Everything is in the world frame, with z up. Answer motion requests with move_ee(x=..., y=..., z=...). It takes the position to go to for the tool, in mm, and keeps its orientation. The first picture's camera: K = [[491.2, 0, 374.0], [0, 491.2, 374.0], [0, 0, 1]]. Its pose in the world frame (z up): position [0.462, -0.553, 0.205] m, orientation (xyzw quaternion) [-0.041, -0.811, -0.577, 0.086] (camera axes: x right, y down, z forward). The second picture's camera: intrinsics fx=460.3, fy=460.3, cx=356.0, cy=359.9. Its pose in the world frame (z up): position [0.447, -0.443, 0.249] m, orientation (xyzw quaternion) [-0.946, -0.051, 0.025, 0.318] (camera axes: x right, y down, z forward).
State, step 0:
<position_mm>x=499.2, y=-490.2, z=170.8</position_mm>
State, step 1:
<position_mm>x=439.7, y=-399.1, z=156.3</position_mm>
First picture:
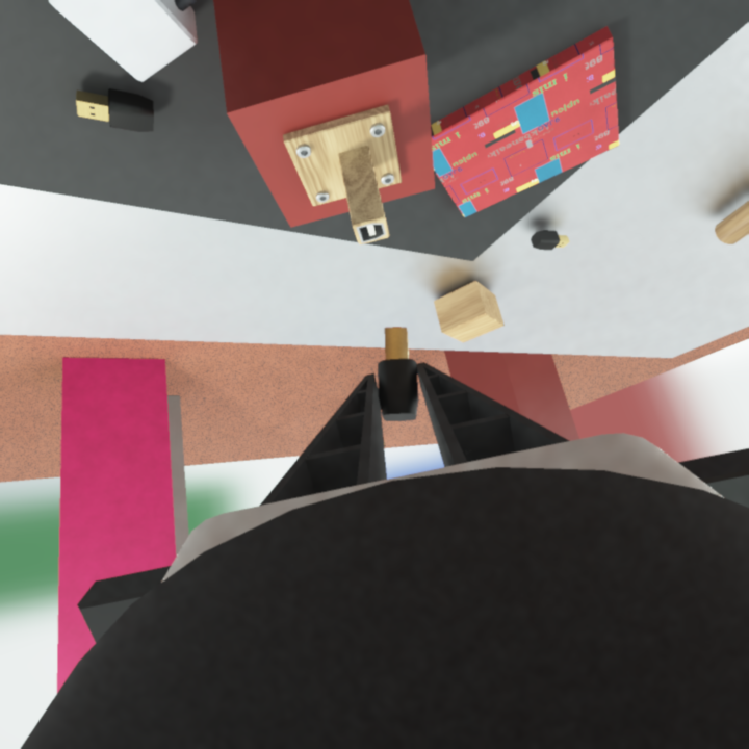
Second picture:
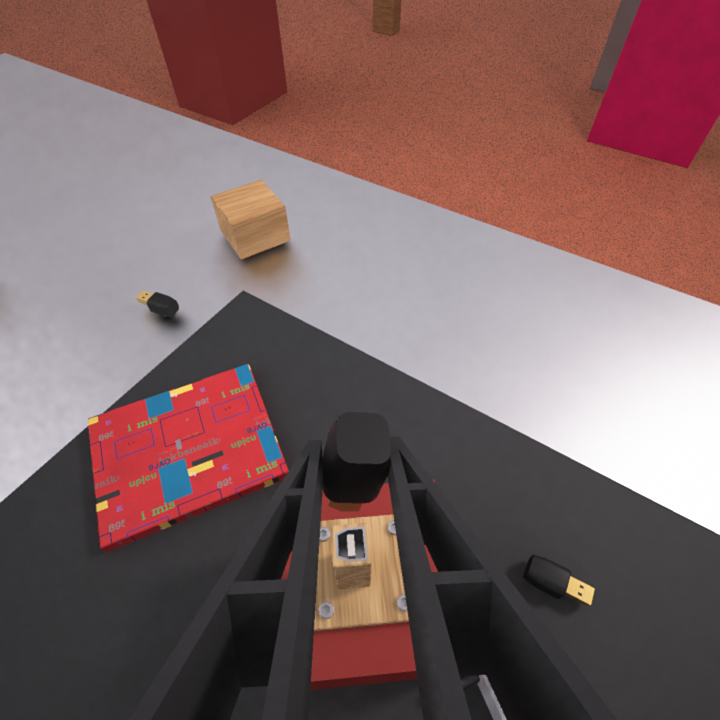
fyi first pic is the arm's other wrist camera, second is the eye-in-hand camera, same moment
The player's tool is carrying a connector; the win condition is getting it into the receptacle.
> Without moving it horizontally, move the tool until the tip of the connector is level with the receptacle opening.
move_ee(x=439.7, y=-399.1, z=116.8)
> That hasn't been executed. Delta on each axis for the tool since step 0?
x=-59.5, y=91.1, z=-14.5
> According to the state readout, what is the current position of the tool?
x=439.7, y=-399.1, z=156.3
